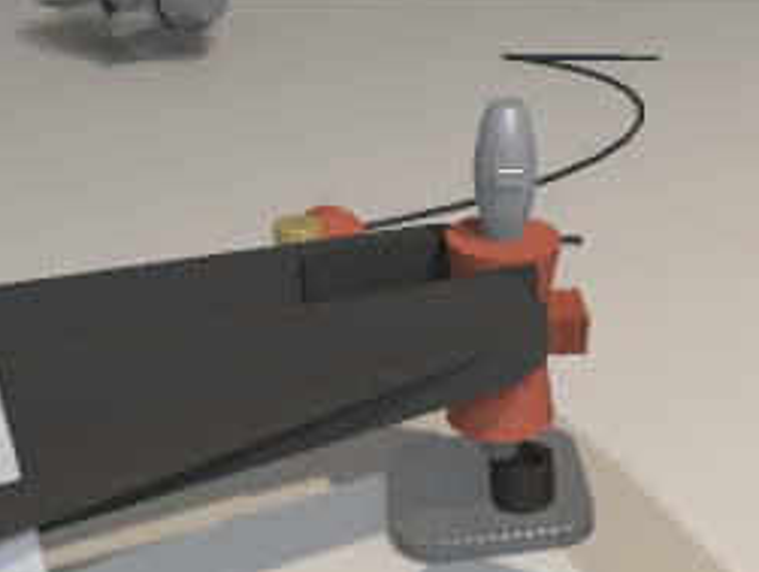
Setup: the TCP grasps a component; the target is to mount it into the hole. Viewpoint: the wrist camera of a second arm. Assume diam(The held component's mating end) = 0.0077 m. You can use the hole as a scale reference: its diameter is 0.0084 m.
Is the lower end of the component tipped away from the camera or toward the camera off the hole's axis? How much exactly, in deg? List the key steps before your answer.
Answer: Lower end at (499, 450)
50 mm back along its center line: (504, 213)
If it were straight, that would be at (481, 211)
The difference has a component of 2.2 px toward the camera
At about 2.02 px/mm, that's 2.2 / 2.02 = 1.1 mm
Its back end leans asin(1.1 / 50) = 1° that way, so its lower end points away from the camera
Final answer: away, 1°

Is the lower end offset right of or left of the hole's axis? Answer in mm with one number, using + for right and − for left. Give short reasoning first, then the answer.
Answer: Lower end at (499, 450), hole at (521, 457)
Gap along the axis ≈ 2.9 mm
Pushed straight in, it lands at (500, 463)
Its miss has a component of 20.7 px left
Scale that way ≈ 5.06 px/mm
Offset = 20.7 / 5.06 = 4.1 mm
Final answer: -4.1

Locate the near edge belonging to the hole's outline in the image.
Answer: (522, 468)

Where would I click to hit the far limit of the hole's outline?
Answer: (520, 446)

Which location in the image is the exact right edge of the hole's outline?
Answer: (542, 456)

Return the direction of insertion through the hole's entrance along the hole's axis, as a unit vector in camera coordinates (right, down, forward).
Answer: [0.01, 0.87, 0.49]

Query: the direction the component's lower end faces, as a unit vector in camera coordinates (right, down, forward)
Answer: [-0.07, 0.87, 0.49]
